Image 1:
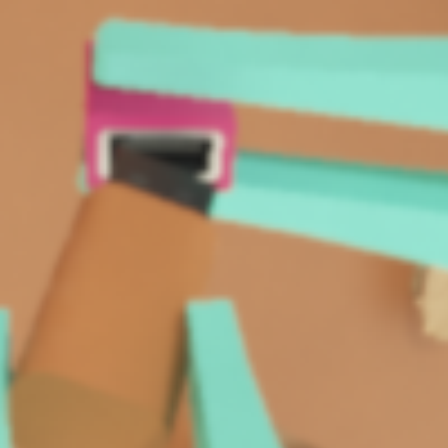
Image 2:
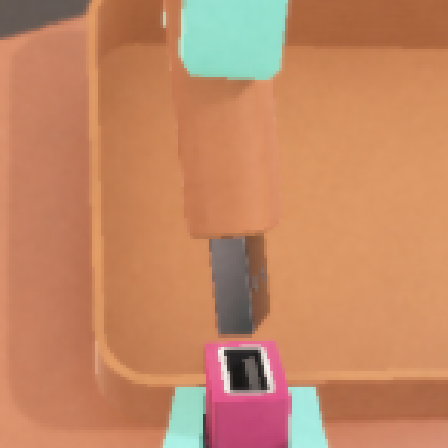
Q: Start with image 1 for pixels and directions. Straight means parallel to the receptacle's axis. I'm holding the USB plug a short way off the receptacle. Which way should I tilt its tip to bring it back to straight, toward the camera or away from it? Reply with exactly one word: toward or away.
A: away
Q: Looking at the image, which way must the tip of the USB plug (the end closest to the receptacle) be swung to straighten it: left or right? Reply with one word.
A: left
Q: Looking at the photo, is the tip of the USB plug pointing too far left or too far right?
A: It's pointing too far right.
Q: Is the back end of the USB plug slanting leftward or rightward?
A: It slants leftward.
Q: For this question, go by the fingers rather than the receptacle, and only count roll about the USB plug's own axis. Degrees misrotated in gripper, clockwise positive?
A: +20°
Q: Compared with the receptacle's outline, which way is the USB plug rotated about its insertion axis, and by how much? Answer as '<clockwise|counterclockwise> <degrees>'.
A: clockwise 16
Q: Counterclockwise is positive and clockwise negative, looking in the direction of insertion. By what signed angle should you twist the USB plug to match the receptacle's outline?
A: +16°
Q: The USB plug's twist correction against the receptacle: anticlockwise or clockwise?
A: The twist correction is anticlockwise.
